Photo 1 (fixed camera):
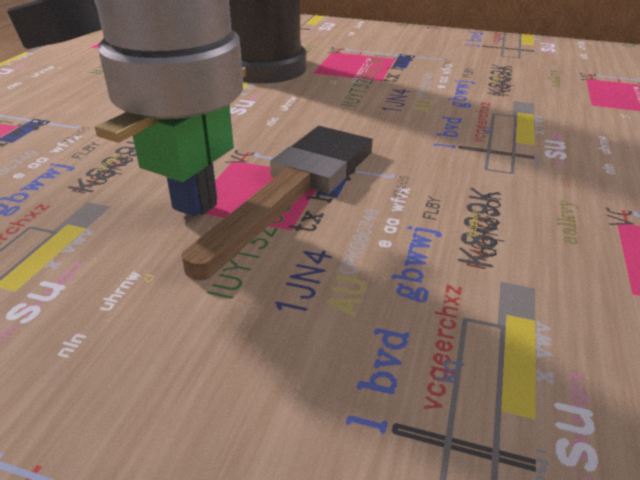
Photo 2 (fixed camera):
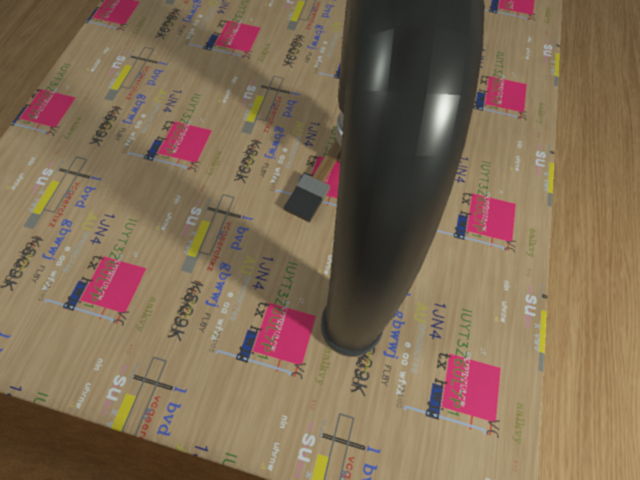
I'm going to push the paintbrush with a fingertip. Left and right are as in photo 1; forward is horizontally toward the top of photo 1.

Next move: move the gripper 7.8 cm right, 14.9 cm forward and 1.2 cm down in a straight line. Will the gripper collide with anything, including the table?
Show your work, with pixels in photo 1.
Path of the gripper's tip: (195, 204) to (315, 125)
Height above the table: 0.5 cm to -0.7 cm
After 7.5 cm, a finger hits the table at (239, 163).
Answer: Yes.
